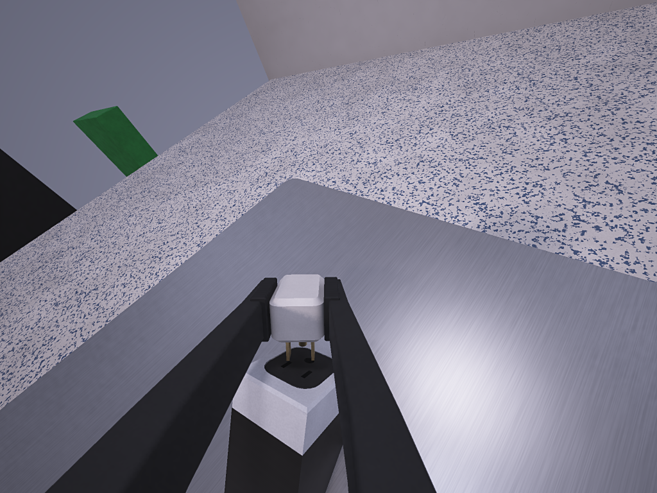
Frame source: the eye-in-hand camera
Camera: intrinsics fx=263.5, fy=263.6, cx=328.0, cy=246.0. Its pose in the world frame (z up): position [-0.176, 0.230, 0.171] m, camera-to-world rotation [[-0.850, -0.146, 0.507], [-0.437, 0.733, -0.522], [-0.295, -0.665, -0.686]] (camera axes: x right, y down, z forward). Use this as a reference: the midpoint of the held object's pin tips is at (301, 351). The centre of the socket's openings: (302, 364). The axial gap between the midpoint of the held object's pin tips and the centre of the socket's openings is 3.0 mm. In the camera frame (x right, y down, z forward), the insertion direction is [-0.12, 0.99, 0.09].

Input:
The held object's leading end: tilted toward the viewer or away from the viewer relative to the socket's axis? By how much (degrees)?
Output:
7.4° away

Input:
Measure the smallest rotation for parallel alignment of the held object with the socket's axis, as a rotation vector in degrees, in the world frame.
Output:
[10, -1, -2]
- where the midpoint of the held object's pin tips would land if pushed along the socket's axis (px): (301, 356)
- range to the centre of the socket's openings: 14.8 cm

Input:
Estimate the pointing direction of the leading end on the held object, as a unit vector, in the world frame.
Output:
[-0.04, 0.59, -0.80]

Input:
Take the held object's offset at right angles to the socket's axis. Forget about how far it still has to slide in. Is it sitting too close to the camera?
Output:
No

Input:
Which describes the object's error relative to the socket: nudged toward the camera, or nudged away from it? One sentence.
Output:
It's nudged away from the camera.

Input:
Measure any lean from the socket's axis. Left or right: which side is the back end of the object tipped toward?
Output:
Left

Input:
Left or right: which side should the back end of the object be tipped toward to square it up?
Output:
Right
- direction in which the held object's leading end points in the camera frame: [0.01, 0.97, 0.22]
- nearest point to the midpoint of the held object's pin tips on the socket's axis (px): (303, 359)

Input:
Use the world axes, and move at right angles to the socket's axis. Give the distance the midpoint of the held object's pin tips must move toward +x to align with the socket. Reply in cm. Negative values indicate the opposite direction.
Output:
-0.6

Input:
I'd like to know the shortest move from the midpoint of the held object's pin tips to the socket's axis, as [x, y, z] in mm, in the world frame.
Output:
[-5.5, 4.3, 4.5]

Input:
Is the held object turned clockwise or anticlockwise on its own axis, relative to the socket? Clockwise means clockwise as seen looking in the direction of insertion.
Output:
anticlockwise

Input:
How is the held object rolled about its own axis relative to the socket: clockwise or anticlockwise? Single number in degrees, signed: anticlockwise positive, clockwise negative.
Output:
32.0
